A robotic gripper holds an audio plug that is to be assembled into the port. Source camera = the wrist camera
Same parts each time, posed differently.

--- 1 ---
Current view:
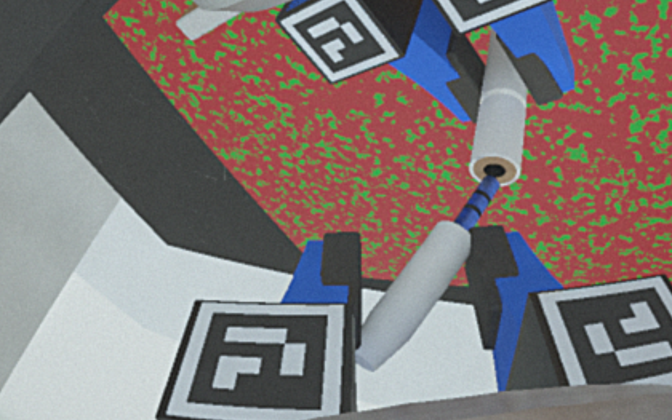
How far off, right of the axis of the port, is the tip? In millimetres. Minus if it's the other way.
-0.1
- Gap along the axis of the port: 0.6 mm

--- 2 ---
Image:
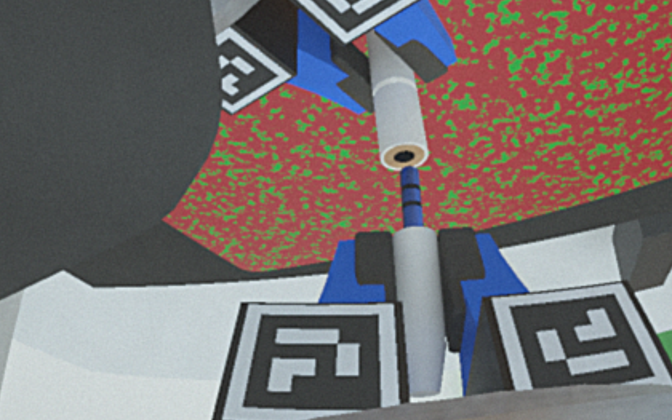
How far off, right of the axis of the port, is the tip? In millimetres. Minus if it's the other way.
+0.5
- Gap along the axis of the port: 5.1 mm

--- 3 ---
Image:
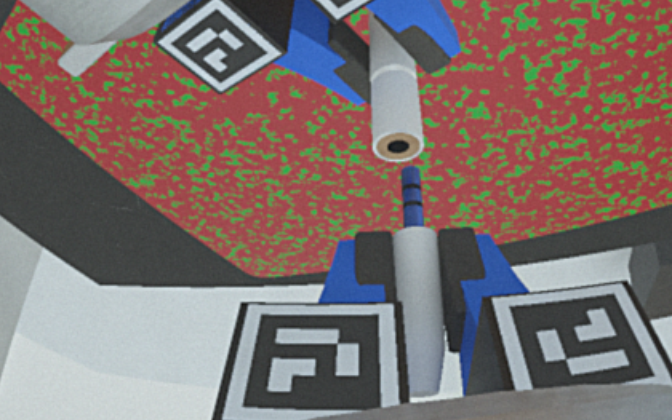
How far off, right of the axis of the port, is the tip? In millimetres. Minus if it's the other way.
+1.8
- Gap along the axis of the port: 3.1 mm

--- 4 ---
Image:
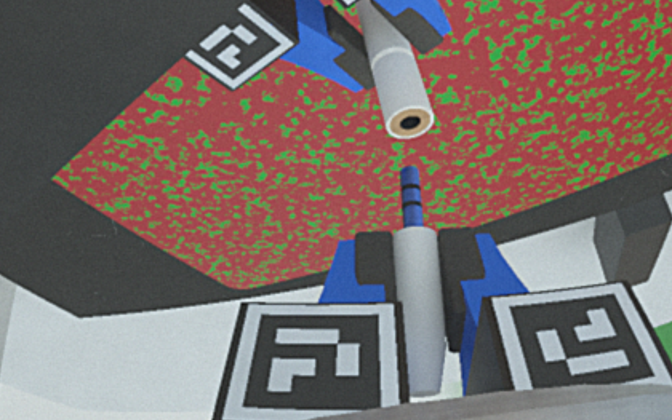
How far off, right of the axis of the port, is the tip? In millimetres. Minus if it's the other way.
-2.5
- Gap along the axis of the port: 9.2 mm

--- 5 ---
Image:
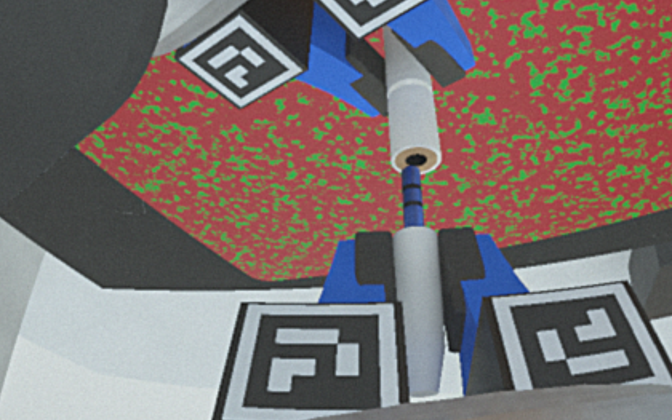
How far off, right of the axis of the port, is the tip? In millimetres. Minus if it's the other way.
-1.2
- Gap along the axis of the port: 2.2 mm

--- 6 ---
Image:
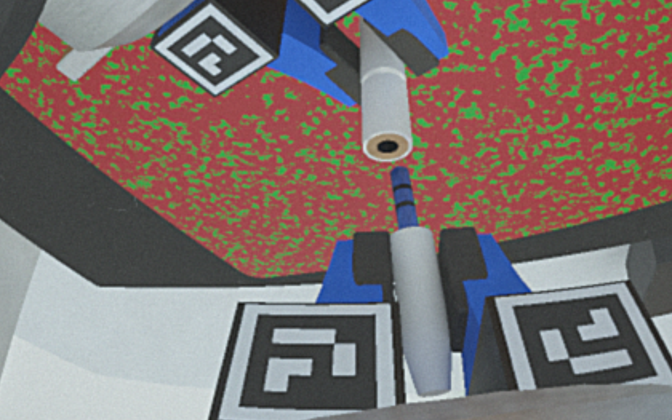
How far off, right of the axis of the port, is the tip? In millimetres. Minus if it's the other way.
+1.8
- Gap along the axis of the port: 5.2 mm
